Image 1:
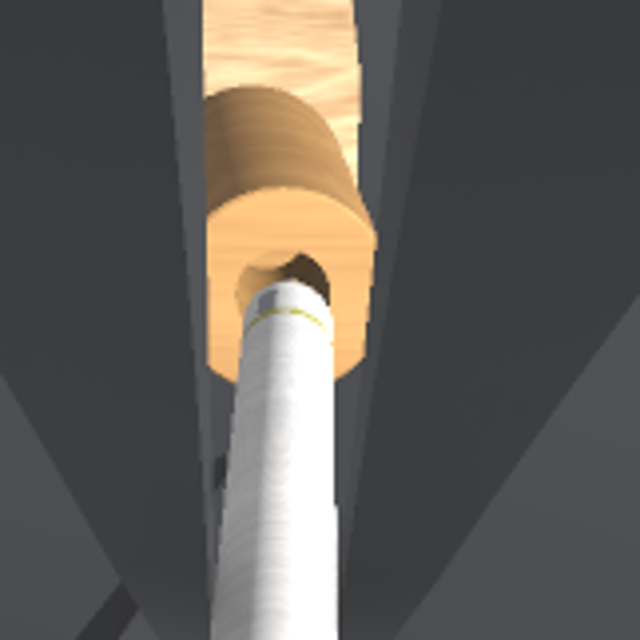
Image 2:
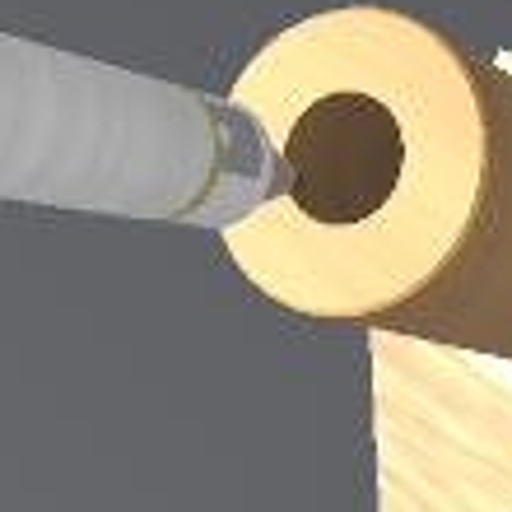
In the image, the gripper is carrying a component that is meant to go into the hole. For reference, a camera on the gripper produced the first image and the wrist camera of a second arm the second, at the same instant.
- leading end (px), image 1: (289, 278)
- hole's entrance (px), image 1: (283, 294)
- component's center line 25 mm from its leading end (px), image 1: (285, 365)
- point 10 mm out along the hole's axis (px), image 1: (292, 329)
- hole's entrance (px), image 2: (342, 157)
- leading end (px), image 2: (298, 182)
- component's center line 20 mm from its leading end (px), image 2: (171, 154)
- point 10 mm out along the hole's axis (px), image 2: (277, 131)
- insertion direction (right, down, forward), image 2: [0.49, 0.30, 0.82]
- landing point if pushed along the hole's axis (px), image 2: (319, 189)
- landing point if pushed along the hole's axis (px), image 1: (286, 268)
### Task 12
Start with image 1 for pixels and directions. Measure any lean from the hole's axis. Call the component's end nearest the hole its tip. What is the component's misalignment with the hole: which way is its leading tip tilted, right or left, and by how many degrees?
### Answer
Right, 5.6 degrees
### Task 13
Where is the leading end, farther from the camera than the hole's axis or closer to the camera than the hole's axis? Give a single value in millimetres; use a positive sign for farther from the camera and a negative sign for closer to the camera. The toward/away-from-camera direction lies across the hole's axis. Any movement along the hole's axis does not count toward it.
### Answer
-2.7
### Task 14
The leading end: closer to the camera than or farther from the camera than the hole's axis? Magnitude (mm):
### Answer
2.7 mm closer
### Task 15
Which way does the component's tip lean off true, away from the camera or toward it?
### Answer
Away
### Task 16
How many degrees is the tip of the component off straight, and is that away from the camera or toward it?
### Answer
3.0°, away from the camera
